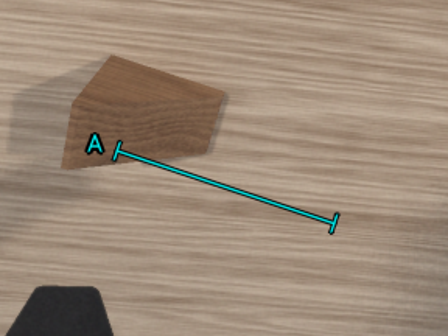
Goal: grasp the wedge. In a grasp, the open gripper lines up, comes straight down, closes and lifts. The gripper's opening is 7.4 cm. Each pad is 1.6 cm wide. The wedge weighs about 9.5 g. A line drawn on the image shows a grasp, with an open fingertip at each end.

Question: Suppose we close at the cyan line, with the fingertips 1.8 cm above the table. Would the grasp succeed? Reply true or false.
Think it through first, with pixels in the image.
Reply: Open fingertips: (117, 150) and (334, 223)
Way in: a finger hits the wedge at (74, 167).
Answer: false
